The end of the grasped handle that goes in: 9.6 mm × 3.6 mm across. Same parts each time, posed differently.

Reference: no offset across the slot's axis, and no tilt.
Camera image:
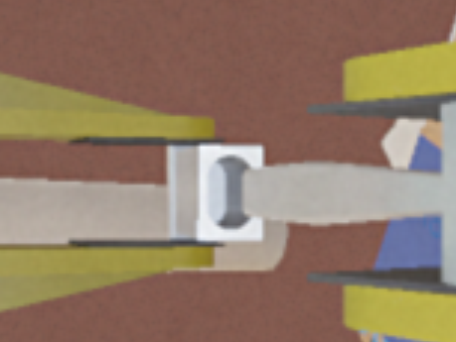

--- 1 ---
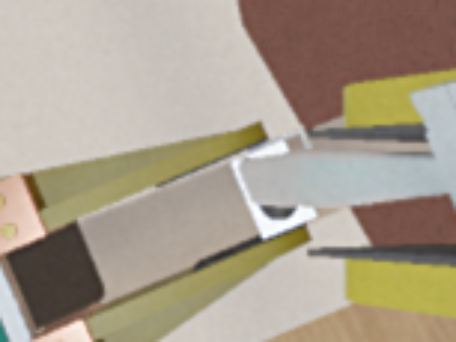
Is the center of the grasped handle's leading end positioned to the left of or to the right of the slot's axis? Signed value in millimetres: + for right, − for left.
2

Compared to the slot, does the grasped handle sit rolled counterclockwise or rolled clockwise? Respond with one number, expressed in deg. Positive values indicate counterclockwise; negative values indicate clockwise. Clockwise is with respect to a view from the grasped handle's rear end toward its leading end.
-1

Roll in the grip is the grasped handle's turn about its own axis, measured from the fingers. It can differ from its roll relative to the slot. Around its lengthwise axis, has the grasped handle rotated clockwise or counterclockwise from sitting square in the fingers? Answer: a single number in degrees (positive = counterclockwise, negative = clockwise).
23

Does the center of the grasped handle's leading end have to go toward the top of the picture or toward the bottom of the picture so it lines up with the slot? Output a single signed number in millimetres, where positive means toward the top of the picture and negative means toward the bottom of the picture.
-7

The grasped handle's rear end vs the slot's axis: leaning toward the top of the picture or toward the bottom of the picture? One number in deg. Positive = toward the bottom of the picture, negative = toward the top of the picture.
-6
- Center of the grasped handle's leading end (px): (248, 181)

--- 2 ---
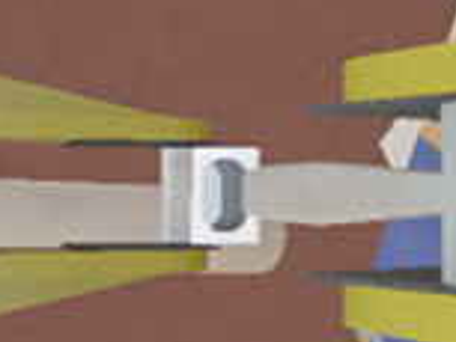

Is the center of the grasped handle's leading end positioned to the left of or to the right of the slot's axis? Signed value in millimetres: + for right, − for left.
2

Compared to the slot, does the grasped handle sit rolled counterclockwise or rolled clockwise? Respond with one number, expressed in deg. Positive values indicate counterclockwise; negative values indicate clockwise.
0

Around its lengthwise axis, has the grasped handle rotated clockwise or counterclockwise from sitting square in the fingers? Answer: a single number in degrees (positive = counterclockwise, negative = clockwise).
0

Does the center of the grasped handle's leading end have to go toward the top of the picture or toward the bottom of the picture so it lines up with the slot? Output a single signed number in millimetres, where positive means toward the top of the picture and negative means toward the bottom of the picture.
-1

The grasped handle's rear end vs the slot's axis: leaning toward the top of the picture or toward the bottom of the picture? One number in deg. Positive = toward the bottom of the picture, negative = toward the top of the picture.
0
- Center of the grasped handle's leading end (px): (248, 192)

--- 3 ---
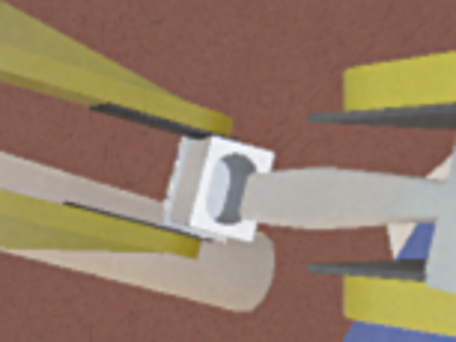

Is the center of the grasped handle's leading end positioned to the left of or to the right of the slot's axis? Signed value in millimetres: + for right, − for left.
-1

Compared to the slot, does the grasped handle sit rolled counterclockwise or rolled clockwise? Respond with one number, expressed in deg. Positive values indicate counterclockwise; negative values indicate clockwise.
0

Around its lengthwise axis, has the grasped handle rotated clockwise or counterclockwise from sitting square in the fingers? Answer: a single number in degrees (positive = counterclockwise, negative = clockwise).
-14

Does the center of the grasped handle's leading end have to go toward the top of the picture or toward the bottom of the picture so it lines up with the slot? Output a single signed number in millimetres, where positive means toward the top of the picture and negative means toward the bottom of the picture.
2

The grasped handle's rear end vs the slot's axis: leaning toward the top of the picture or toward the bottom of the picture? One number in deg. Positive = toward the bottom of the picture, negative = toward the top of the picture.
0
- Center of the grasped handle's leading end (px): (248, 196)

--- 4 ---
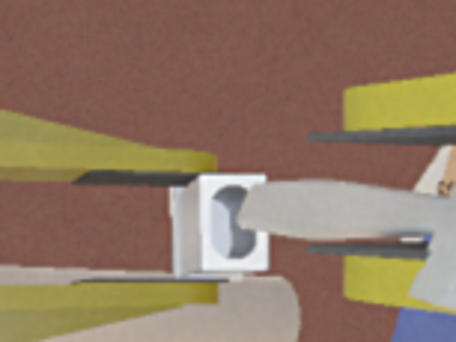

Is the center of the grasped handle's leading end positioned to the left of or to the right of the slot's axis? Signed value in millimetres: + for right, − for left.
0

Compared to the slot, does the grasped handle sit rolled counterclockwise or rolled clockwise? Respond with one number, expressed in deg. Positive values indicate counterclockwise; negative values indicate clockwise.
-25

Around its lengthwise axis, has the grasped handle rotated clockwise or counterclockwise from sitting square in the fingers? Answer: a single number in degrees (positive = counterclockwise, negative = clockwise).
-25

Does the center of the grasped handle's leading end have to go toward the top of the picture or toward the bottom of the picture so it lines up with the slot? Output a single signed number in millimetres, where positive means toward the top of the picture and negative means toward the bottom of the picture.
-2

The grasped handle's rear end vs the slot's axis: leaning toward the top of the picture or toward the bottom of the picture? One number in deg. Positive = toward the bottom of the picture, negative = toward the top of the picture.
6
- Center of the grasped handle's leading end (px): (248, 205)

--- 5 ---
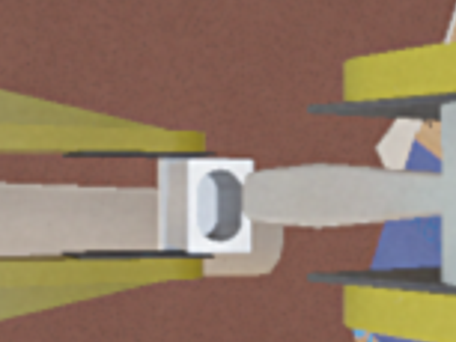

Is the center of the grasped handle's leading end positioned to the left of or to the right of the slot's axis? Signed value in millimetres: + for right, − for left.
1

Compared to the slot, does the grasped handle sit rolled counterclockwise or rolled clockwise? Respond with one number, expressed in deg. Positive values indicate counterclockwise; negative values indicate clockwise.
0

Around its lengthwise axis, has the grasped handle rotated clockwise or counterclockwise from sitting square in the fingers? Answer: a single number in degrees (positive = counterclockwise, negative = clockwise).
0

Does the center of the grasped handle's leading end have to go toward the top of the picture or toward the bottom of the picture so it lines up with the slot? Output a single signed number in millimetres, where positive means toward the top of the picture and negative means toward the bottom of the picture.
-2

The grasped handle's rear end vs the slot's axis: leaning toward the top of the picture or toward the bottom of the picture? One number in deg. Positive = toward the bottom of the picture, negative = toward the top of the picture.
0
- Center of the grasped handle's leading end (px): (248, 196)

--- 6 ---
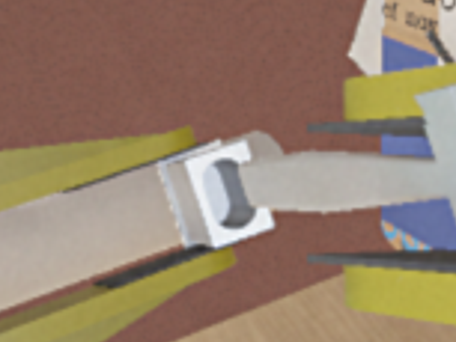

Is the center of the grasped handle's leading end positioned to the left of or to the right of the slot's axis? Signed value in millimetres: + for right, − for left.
-1

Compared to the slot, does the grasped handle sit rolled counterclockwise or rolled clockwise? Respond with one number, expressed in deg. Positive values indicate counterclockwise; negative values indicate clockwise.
0

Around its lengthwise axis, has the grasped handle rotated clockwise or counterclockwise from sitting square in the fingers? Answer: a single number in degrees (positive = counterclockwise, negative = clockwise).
19

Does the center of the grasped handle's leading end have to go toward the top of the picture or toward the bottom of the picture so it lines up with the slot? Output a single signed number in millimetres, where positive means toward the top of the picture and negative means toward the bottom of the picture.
-2

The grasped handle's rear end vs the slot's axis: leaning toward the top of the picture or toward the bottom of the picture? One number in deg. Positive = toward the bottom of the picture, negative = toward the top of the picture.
0
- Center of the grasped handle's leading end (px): (248, 183)

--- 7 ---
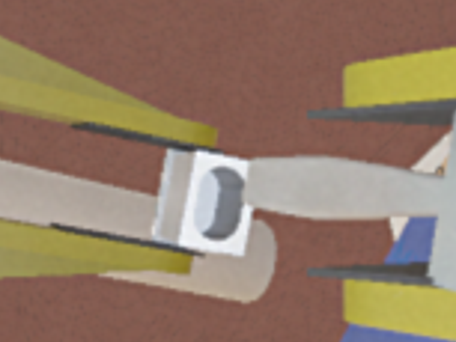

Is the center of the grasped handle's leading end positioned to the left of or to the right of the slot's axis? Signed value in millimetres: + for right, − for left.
3

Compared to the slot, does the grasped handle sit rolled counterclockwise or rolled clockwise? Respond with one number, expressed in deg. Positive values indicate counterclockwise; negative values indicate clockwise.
1

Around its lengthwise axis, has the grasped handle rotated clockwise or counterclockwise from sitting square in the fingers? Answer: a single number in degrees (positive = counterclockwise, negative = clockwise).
-10

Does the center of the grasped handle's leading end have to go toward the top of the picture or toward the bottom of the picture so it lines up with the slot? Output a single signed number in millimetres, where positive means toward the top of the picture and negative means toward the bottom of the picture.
-5

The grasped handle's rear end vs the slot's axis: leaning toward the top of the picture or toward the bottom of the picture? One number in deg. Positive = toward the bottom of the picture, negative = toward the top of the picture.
1
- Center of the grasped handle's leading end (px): (250, 182)
